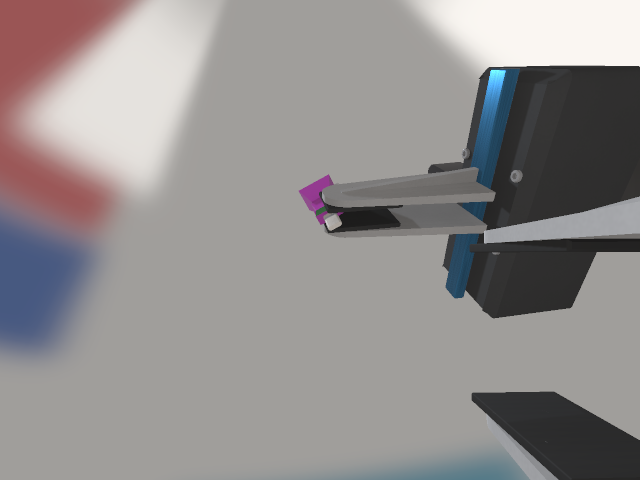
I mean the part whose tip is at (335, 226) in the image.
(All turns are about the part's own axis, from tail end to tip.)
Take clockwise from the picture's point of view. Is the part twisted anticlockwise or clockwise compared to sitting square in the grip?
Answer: anticlockwise
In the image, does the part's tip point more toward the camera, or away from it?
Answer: toward
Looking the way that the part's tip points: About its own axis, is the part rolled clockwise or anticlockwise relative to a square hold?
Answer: clockwise
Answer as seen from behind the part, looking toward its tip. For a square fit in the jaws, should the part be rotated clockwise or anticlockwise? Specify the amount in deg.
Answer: anticlockwise, 26 degrees
